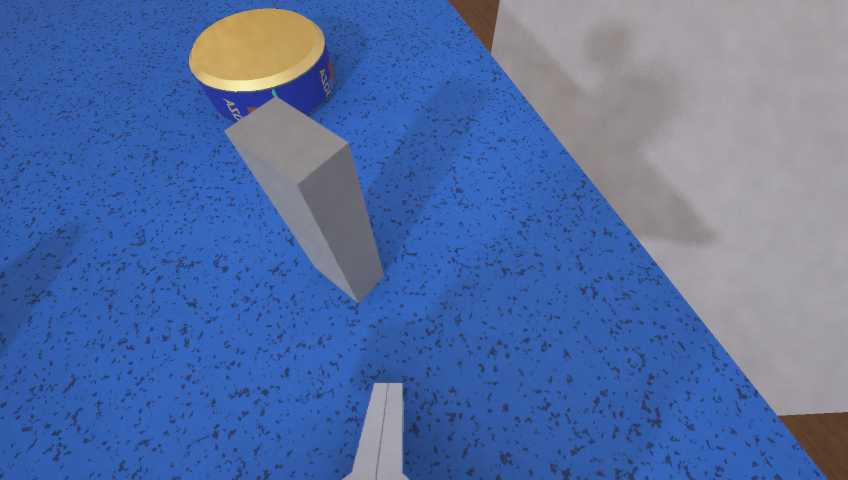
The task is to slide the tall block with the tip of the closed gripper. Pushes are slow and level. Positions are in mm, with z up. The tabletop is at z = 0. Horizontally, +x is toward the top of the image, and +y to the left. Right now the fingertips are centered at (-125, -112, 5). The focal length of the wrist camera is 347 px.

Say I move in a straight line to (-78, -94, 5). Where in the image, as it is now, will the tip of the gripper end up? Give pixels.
(356, 289)

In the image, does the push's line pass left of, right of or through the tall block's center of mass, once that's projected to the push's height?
Through it

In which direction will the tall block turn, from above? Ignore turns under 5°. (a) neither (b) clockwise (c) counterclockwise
a

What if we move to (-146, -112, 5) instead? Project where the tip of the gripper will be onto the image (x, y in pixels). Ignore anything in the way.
(386, 452)

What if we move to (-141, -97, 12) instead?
(345, 437)
